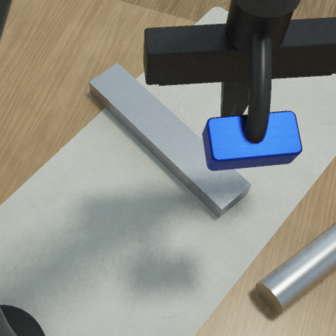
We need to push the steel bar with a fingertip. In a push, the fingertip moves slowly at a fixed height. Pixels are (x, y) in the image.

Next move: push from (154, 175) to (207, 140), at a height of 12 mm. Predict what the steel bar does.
It slides, and turns counterclockwise by about 30° (seen from above).
